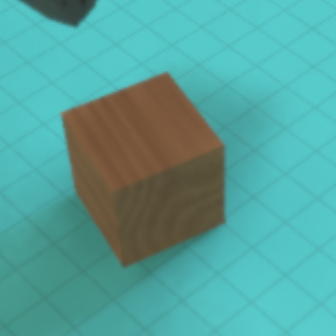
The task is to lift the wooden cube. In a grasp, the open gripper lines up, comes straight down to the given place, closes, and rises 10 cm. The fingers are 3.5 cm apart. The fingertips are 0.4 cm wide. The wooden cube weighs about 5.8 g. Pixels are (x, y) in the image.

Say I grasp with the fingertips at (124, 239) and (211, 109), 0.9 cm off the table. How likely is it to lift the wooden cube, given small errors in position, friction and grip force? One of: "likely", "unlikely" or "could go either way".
could go either way
